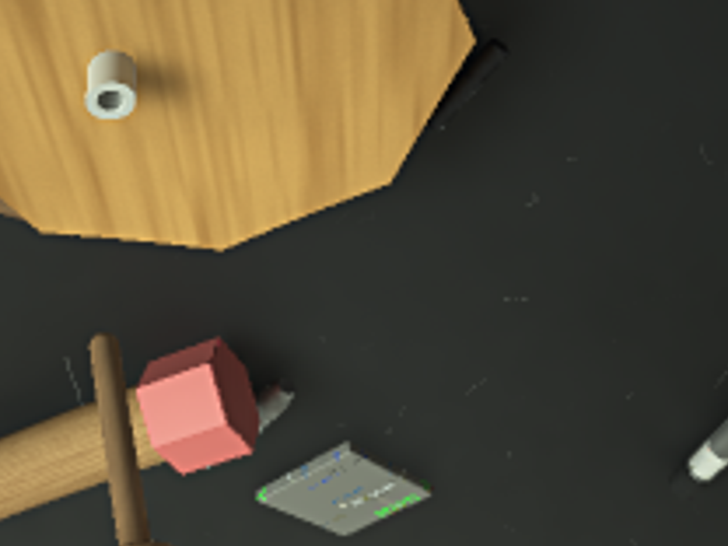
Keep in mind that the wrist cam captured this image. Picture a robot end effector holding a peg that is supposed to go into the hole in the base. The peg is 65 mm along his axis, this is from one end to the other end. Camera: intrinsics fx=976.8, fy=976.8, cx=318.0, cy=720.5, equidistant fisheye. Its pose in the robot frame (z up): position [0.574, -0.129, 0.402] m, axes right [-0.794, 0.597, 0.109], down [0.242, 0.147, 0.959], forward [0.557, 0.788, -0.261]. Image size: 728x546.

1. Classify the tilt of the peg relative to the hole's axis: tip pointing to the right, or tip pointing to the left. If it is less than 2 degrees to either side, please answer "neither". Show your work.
Tip at (103, 335)
30 mm back along its center line: (129, 508)
If it were straight, that would be at (104, 507)
The difference has a component of 24.8 px to the right
At about 7.28 px/mm, that's 24.8 / 7.28 = 3.4 mm
Its tail end leans asin(3.4 / 30) = 7° that way, so its tip points to the left
So: left

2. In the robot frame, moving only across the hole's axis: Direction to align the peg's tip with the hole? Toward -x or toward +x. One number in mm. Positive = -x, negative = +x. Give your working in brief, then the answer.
Move to the right ≈ 0.6 mm, along [-0.67, 0.74, 0.00]
Move further from the camera ≈ 0.5 mm, along [0.74, 0.67, 0.00]
x: 0.6 × -0.67 + 0.5 × 0.74 = 0.0 mm
So: 0.0

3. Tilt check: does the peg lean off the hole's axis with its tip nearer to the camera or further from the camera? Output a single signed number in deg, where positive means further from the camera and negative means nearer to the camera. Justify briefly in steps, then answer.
If it were straight, the peg would be seen about 51° from end-on
It's seen about 54° from end-on
Its tail end leans 54 - 51 = 3° further from the camera, so its tip points nearer to the camera
So: -3

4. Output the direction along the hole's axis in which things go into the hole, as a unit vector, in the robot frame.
[0.00, 0.00, -1.00]

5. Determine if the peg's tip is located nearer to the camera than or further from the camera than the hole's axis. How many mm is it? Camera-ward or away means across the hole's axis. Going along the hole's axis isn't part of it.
nearer, 0.5 mm

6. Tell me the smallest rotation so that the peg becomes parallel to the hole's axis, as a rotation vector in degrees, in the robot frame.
[6, 3, 0]
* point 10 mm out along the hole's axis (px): (109, 133)
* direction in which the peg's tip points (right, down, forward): [-0.21, -0.96, 0.20]
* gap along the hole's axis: 59.0 mm
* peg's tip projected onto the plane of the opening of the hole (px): (107, 99)
